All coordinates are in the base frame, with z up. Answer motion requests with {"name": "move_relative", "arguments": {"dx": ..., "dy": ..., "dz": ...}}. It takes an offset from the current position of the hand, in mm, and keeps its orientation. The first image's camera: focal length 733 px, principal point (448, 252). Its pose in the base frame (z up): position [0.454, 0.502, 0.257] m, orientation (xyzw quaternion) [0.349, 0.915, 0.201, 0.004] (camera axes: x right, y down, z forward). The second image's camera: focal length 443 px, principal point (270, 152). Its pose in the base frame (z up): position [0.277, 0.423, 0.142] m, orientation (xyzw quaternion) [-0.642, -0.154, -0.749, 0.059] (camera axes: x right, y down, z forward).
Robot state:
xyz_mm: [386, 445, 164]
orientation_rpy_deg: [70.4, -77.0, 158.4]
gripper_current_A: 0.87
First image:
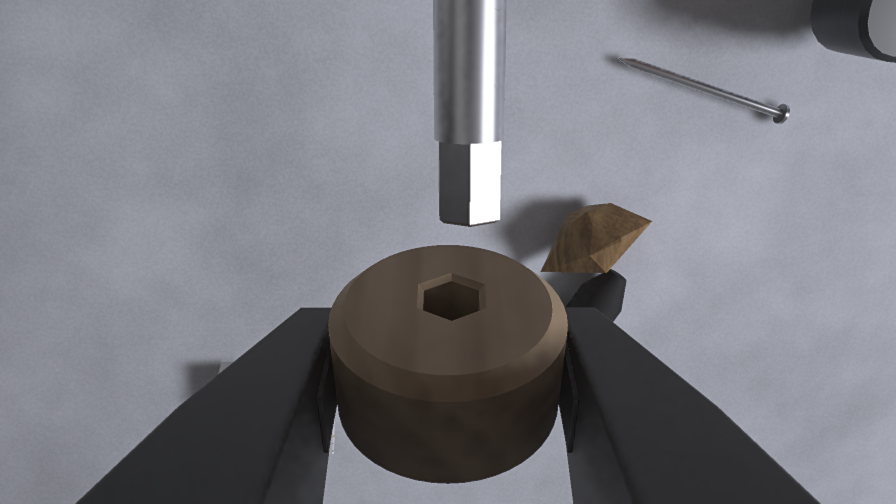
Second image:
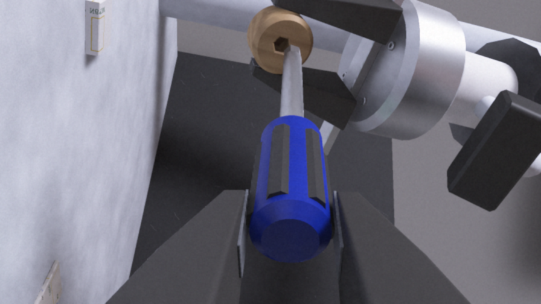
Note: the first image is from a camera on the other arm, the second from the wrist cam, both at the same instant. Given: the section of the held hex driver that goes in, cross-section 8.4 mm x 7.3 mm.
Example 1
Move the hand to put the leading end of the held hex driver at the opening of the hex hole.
{"name": "move_relative", "arguments": {"dx": 9, "dy": 9, "dz": -4}}
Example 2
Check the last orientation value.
[70.4, -77.0, 158.4]
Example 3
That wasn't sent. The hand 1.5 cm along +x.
{"name": "move_relative", "arguments": {"dx": 15, "dy": 0, "dz": 0}}
